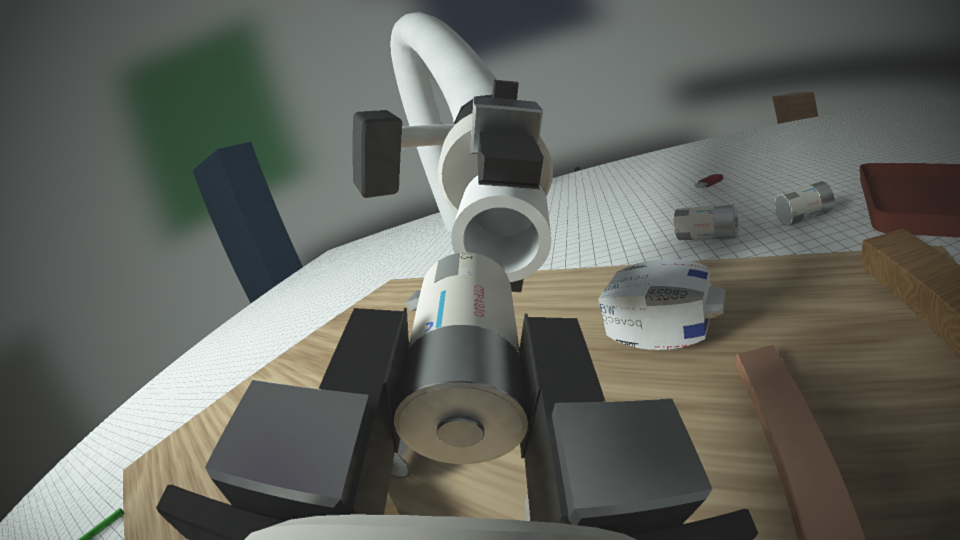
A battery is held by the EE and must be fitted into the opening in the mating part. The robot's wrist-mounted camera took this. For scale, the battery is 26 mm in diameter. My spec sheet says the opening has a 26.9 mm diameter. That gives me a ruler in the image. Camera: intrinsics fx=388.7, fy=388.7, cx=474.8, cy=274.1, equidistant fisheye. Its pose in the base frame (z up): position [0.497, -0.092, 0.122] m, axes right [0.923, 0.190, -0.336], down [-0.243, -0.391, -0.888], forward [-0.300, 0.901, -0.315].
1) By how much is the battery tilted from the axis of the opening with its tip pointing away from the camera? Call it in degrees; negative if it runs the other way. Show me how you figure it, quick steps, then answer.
If it were straight, the battery would be seen about 39° from end-on
It's seen about 32° from end-on
Its tail end leans 39 - 32 = 7° towards the camera, so its tip points away from the camera
So: 7
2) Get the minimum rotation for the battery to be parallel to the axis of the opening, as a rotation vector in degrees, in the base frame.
[4, 2, -8]
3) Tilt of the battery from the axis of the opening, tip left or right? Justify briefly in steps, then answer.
Tip at (466, 291)
50 mm back along its center line: (460, 429)
If it were straight, that would be at (435, 442)
The difference has a component of 23.6 px right
At about 5.11 px/mm, that's 23.6 / 5.11 = 4.6 mm
Its tail end leans asin(4.6 / 50) = 5° that way, so its tip points left
So: Left
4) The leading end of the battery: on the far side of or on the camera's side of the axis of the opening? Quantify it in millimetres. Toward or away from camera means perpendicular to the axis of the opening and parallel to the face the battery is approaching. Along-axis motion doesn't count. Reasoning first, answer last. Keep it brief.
Tip at (466, 291), opening at (501, 241)
Gap along the axis ≈ 29.2 mm
Pushed straight in, it lands at (477, 241)
Its miss has a component of 3.3 px away from the camera
Scale that way ≈ 2.43 px/mm
Offset = 3.3 / 2.43 = 1.4 mm
So: Far side, 1.4 mm
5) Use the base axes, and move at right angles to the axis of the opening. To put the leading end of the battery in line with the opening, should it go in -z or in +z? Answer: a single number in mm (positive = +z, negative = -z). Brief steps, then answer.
Move right ≈ 8.3 mm, along [0.88, 0.10, -0.47]
Move away from the camera ≈ -1.4 mm, along [-0.48, 0.19, -0.86]
z: 8.3 × -0.47 + -1.4 × -0.86 = -2.7 mm
So: -2.7
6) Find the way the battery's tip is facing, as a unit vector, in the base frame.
[-0.14, 0.98, 0.16]
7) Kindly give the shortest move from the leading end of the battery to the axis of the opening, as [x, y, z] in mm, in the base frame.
[7.9, 0.6, -2.7]
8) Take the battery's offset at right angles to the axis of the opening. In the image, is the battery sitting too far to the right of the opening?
No
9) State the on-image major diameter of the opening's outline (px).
76 px
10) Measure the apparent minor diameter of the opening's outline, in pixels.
65 px
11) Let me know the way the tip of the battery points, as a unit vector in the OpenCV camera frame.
[0.01, -0.49, 0.87]
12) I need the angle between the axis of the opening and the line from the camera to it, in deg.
31°
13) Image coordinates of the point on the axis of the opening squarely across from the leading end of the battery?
(495, 292)
